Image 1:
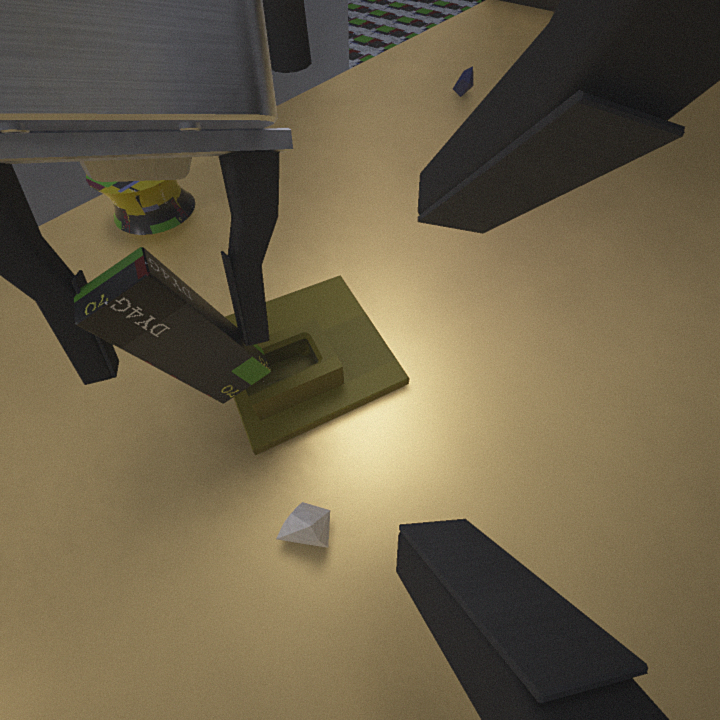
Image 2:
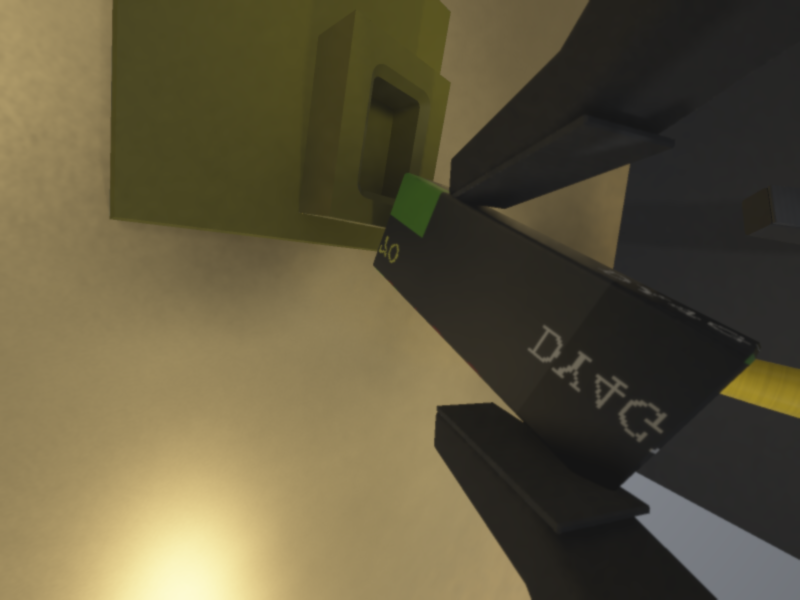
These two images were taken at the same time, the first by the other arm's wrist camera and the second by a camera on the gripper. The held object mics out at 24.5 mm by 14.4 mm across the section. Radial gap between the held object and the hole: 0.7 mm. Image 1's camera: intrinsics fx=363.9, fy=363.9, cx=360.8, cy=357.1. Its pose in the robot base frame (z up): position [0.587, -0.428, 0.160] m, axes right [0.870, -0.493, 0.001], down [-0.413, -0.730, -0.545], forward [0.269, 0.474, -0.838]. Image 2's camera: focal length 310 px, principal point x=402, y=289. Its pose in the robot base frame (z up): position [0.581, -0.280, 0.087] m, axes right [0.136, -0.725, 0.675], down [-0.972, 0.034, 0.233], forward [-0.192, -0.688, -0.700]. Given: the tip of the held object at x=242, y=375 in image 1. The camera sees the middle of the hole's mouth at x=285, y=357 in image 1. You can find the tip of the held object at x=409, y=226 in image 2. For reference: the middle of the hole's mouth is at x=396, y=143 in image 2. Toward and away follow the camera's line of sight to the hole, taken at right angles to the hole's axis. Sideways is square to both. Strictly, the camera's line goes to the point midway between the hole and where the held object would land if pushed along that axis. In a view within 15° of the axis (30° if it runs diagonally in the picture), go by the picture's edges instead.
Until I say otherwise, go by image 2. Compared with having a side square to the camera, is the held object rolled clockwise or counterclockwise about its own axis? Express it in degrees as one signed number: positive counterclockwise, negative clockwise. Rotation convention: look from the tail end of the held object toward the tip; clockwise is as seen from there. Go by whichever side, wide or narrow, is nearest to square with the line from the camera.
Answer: +19
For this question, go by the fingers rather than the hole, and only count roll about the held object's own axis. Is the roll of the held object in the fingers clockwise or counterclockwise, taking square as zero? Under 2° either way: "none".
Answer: none
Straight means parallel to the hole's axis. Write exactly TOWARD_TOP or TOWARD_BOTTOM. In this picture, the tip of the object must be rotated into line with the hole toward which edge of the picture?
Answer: TOWARD_BOTTOM
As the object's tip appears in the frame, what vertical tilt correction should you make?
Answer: Tip tilted down
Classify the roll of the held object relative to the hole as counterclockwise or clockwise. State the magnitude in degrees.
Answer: 1° counterclockwise
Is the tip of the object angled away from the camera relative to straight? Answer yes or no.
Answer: yes
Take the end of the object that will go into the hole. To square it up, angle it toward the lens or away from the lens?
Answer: Toward the lens
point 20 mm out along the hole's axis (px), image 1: x=277, y=330
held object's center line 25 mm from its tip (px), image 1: x=202, y=347
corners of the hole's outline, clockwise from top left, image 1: x=252, y=355, x=305, y=334, x=319, y=359, x=264, y=382
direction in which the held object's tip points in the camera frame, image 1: [0.32, 0.45, 0.83]
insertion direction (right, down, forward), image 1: [0.00, 0.55, 0.84]
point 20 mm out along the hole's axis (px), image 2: x=460, y=133
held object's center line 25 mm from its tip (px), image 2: x=475, y=274
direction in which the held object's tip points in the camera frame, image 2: [-0.53, -0.53, 0.66]
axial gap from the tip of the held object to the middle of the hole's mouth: 5.5 mm
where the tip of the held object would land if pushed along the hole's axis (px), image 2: x=395, y=224
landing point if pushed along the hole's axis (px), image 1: x=246, y=382
